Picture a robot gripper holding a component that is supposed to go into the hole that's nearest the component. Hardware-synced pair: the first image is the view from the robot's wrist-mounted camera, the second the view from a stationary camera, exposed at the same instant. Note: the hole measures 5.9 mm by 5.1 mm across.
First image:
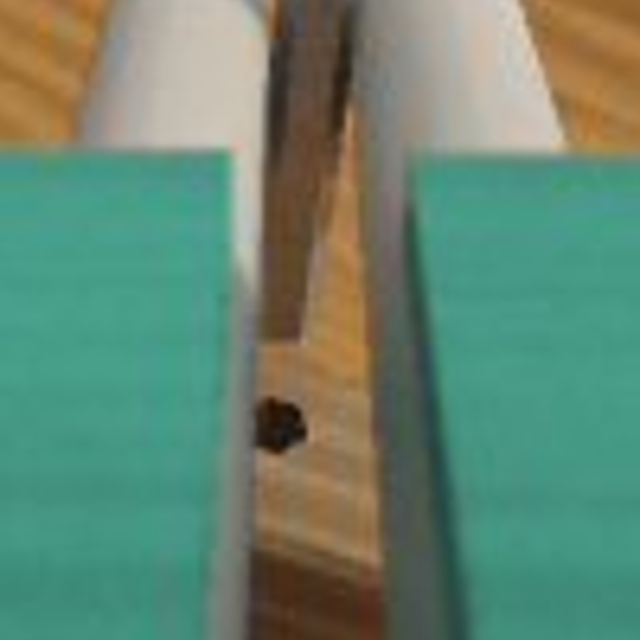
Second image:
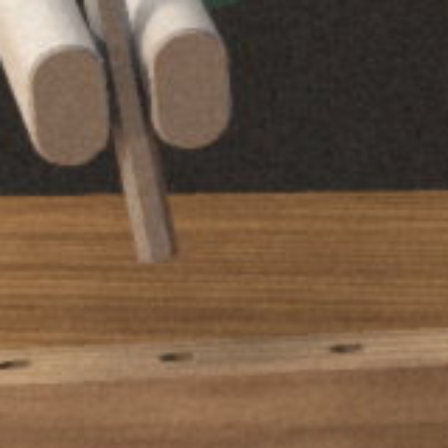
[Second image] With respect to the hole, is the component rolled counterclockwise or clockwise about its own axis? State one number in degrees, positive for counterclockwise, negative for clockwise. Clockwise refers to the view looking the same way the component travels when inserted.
+21
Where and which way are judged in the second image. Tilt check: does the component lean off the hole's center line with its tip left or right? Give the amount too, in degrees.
4° right
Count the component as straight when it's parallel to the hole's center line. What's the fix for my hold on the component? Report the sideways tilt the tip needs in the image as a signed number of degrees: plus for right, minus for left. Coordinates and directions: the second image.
-4°
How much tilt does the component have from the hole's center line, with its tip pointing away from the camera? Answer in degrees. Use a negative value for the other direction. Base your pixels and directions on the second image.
+3
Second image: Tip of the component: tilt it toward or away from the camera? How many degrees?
Toward, 3°
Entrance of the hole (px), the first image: (273, 425)
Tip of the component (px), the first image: (282, 321)
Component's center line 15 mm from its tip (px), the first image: (297, 180)
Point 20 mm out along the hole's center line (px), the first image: (271, 263)
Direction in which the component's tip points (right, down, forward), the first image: [-0.04, 0.71, 0.71]
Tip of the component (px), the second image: (159, 259)
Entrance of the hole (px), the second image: (178, 356)
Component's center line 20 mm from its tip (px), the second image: (129, 116)
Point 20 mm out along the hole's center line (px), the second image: (158, 210)
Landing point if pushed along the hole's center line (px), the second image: (172, 357)
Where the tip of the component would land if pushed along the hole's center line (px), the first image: (283, 425)
